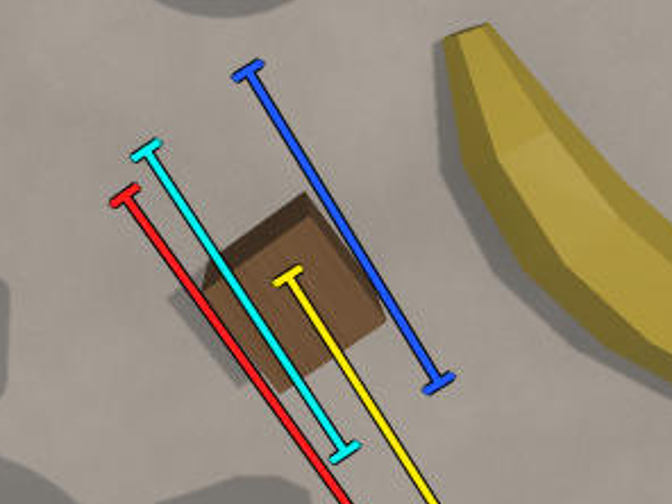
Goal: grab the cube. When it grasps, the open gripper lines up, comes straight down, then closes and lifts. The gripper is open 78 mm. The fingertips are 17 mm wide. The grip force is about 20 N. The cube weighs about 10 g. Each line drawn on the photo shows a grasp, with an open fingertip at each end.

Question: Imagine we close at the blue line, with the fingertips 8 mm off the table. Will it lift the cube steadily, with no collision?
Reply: Yes
